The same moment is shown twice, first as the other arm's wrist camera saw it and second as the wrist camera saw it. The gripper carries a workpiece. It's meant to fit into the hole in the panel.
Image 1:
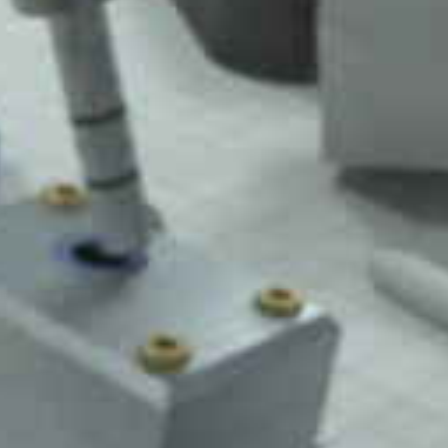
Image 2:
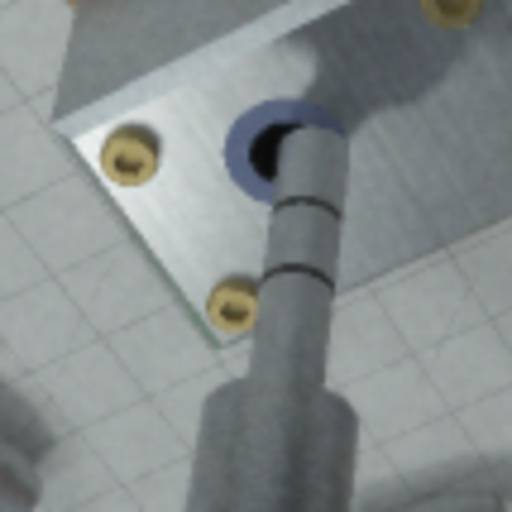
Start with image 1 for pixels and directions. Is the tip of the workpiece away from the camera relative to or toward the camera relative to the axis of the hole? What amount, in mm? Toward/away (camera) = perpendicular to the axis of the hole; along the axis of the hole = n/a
1.7 mm toward
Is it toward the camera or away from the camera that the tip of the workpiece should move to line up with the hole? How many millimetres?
1.7 mm away
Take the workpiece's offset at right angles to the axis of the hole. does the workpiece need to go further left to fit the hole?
yes
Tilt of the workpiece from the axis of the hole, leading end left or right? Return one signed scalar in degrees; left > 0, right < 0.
-19
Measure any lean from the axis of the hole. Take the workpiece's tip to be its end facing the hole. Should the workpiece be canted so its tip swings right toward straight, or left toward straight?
Left
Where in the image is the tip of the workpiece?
[127, 249]
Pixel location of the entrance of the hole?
[100, 255]
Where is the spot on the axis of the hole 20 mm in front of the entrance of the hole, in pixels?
[121, 91]
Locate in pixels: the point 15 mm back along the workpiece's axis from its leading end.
[101, 127]
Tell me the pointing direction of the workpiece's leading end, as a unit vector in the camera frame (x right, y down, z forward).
[0.25, 0.83, 0.49]
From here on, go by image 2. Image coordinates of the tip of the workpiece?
[316, 143]
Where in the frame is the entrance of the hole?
[286, 153]
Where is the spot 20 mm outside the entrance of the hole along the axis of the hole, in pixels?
[287, 276]
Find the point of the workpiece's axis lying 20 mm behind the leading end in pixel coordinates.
[293, 319]
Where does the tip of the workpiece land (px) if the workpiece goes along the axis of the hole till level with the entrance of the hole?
[316, 132]
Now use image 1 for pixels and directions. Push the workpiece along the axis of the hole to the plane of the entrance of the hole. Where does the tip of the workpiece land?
[125, 265]
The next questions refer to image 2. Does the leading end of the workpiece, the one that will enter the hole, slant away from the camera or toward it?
toward
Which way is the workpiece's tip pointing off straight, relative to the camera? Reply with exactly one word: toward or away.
toward
